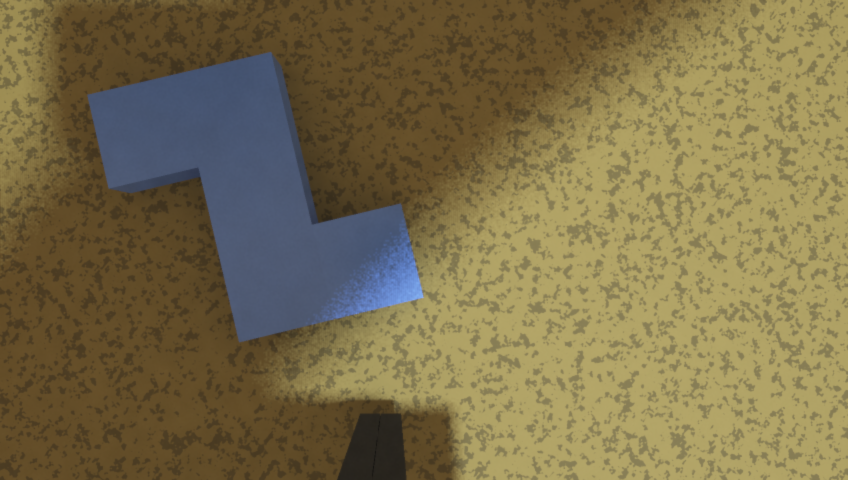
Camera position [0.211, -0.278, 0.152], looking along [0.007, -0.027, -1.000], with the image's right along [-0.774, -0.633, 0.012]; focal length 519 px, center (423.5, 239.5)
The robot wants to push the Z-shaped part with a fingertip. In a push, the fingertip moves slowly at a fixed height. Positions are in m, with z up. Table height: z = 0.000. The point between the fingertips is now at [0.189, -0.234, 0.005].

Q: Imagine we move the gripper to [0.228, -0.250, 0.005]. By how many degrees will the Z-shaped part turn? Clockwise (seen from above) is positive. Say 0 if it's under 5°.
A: 0

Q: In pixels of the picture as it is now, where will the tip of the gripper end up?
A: [309, 293]

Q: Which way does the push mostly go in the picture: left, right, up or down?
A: up

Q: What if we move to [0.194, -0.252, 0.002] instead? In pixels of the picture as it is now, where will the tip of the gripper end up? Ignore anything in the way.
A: [408, 362]
